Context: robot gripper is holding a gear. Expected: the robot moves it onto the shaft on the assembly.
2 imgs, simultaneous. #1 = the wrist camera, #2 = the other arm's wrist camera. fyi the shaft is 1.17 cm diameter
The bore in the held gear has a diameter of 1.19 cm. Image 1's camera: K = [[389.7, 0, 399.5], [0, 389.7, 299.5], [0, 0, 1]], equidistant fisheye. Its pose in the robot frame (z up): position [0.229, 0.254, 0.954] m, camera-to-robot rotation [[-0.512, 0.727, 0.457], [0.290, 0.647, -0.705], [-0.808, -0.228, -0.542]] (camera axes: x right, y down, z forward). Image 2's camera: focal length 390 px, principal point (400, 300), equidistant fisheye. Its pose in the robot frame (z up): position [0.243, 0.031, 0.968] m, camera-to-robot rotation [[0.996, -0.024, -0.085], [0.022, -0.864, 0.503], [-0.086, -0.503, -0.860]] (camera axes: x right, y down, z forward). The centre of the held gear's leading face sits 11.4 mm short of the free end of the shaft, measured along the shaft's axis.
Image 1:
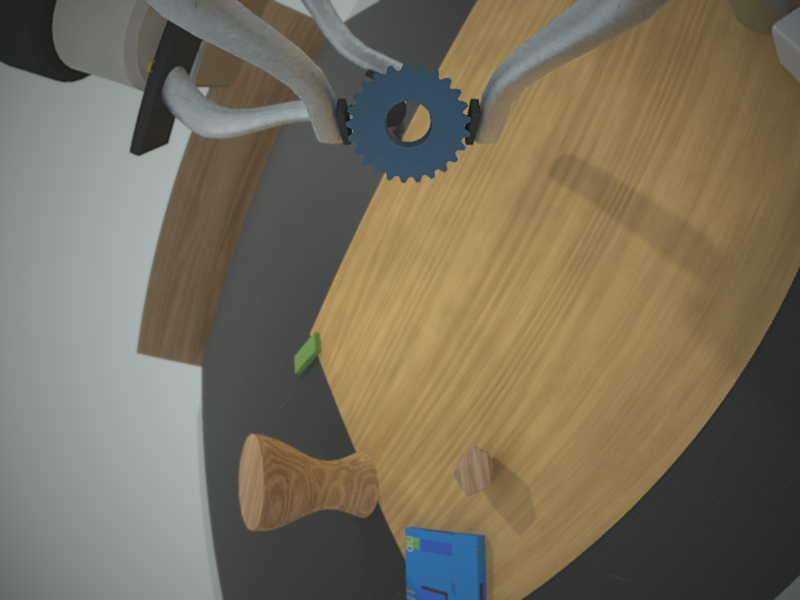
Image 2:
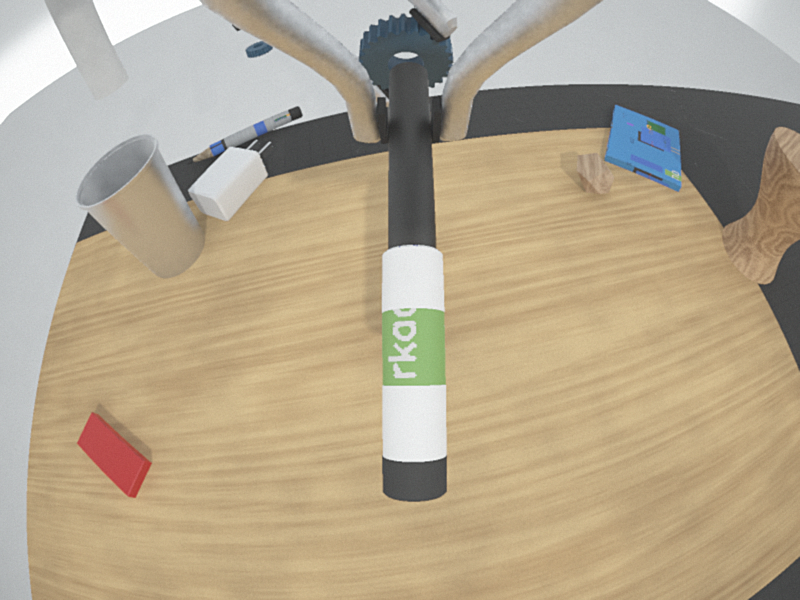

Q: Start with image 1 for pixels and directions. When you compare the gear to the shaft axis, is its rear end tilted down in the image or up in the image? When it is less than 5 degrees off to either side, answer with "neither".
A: neither
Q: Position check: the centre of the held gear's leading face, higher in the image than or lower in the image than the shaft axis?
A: lower
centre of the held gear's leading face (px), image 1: (408, 120)
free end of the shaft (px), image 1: (387, 109)
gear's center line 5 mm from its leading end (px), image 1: (408, 122)
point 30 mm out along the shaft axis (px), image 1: (384, 119)
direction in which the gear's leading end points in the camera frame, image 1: [0.02, -0.54, 0.84]
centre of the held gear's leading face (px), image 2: (405, 64)
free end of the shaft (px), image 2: (408, 75)
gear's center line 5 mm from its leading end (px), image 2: (405, 54)
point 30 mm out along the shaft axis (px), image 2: (406, 17)
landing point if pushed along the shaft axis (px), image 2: (406, 88)
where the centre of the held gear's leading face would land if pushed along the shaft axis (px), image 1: (407, 116)
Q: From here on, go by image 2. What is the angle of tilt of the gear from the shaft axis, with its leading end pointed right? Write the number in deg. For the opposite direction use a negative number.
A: -1
